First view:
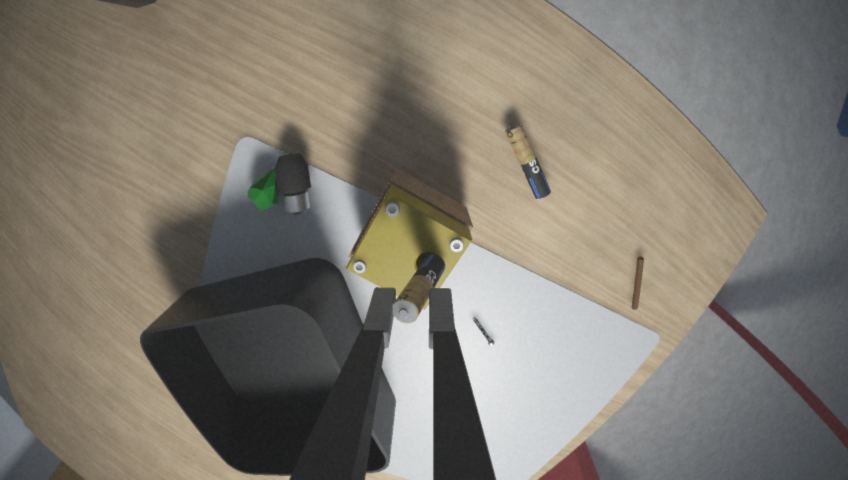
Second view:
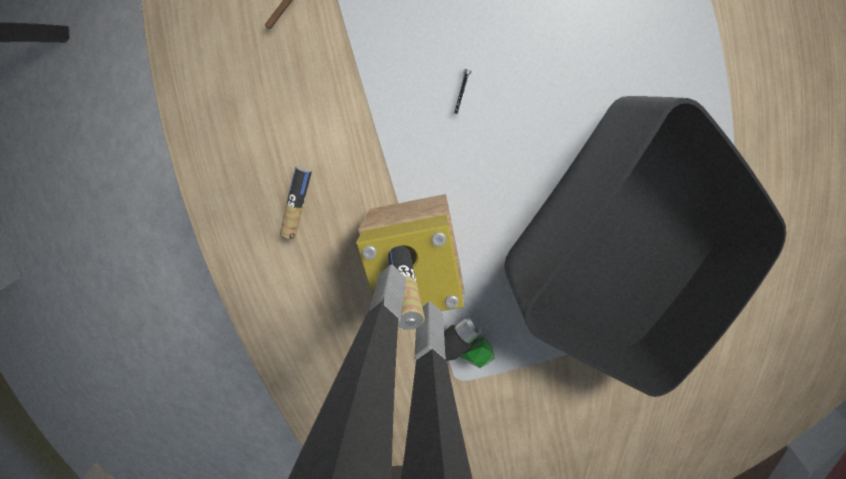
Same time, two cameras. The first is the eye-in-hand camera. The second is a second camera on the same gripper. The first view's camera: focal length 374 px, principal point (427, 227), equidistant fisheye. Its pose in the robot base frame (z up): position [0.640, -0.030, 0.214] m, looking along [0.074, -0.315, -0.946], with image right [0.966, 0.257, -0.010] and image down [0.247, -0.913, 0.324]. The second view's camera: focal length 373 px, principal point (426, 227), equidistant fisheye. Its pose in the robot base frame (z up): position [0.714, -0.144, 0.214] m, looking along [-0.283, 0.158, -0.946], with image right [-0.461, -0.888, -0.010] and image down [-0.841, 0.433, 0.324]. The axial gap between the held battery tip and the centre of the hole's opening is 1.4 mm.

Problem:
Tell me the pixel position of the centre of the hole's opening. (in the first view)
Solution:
(427, 263)

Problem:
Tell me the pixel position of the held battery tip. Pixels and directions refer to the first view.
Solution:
(434, 264)

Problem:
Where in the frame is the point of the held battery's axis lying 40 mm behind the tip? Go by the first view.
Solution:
(408, 306)

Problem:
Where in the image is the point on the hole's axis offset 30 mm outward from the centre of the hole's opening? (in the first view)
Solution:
(427, 295)

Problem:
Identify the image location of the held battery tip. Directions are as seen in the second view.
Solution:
(398, 255)

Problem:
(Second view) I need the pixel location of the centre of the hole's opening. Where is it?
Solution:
(404, 258)

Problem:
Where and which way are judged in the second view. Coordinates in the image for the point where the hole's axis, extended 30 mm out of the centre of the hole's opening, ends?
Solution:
(399, 288)

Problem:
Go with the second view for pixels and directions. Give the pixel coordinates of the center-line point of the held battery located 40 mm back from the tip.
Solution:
(409, 313)

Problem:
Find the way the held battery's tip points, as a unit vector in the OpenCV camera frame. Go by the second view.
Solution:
[-0.16, -0.50, 0.85]

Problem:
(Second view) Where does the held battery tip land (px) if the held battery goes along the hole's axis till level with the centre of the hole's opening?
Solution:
(399, 253)

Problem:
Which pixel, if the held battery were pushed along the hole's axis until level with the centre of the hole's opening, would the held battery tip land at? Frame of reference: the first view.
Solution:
(434, 263)

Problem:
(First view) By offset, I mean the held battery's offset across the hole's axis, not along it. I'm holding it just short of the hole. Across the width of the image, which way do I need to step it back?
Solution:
To the left.

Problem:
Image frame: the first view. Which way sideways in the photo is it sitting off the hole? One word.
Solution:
right
